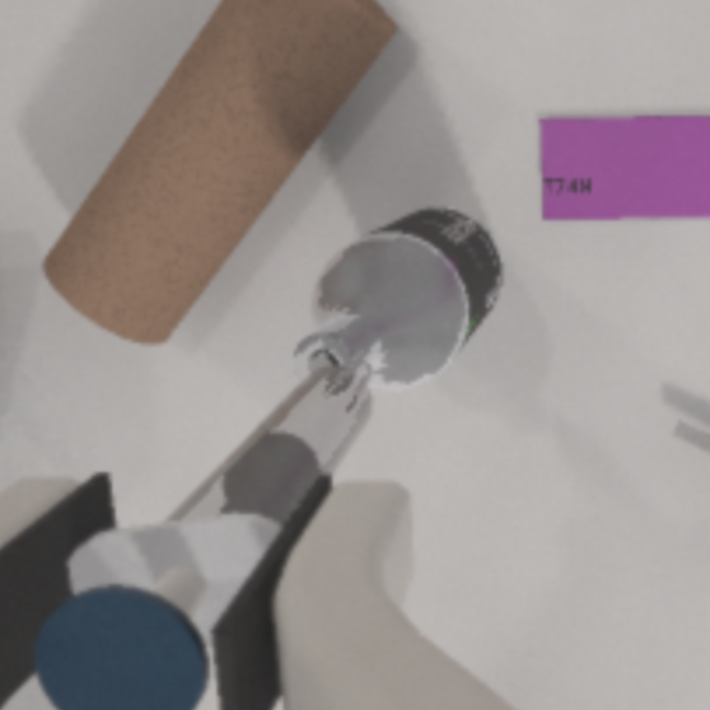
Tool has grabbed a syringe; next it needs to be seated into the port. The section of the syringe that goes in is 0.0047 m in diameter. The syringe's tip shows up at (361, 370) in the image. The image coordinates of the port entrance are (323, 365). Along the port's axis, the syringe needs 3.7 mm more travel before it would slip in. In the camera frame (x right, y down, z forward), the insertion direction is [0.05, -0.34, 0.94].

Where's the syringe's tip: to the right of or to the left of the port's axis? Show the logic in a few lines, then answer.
Leading end at (361, 370), port at (323, 365)
Gap along the axis ≈ 3.7 mm
Pushed straight in, it lands at (366, 365)
Its miss has a component of 43.2 px right
Scale that way ≈ 6.28 px/mm
Offset = 43.2 / 6.28 = 6.9 mm
Answer: right
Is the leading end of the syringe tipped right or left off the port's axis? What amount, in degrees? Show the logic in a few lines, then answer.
Leading end at (361, 370)
50 mm back along its center line: (280, 470)
If it were straight, that would be at (255, 467)
The difference has a component of 24.3 px right
At about 8.64 px/mm, that's 24.3 / 8.64 = 2.8 mm
Its rear end leans asin(2.8 / 50) = 3° that way, so its leading end points left
Answer: 3 deg left
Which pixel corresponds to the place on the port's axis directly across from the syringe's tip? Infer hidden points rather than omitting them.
(317, 370)
